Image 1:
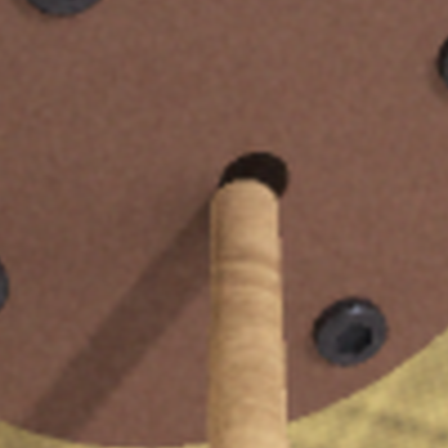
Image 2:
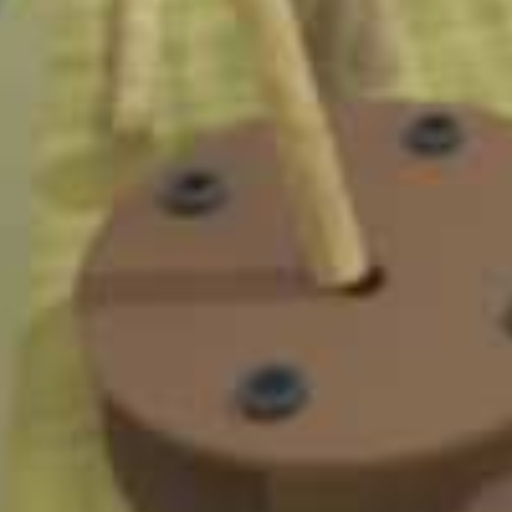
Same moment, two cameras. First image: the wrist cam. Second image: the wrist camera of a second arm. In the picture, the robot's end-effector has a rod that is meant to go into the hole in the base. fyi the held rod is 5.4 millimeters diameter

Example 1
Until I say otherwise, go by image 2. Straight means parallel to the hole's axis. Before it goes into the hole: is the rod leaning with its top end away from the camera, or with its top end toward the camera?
away

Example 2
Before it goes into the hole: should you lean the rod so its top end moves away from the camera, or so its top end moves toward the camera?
toward
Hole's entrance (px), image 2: [359, 279]
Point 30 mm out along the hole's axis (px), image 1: [373, 413]

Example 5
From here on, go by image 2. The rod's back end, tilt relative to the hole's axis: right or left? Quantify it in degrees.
Left, 8°

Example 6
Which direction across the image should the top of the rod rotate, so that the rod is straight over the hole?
Right
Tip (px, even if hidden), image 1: [244, 203]
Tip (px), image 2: [342, 276]

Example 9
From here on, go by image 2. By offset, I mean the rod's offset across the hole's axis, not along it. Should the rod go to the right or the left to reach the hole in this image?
The right

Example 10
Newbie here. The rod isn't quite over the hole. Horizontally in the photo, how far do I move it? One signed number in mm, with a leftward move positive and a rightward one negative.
-1.8 mm
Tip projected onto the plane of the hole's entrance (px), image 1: [242, 199]
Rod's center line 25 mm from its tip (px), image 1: [247, 404]
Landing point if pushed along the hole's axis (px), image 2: [343, 281]
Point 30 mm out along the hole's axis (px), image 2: [331, 47]
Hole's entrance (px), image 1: [253, 182]

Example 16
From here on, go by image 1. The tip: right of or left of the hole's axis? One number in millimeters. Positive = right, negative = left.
-1.5

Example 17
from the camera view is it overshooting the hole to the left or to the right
to the left
